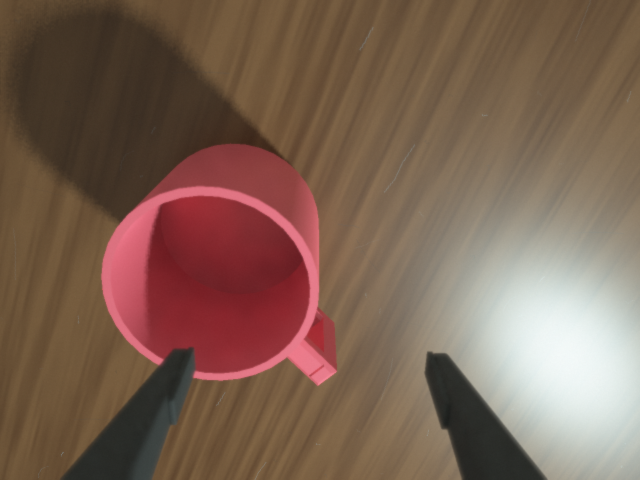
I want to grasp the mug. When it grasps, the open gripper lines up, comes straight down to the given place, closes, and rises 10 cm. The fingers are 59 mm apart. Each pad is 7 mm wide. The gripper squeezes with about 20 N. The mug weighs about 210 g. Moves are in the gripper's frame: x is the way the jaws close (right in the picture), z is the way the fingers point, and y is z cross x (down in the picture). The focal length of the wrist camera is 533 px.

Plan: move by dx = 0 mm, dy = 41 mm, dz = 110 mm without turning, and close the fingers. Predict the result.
It's held firmly, and lifts cleanly.

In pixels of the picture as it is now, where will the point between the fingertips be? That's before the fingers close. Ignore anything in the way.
(312, 298)

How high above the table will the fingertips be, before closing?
42 mm
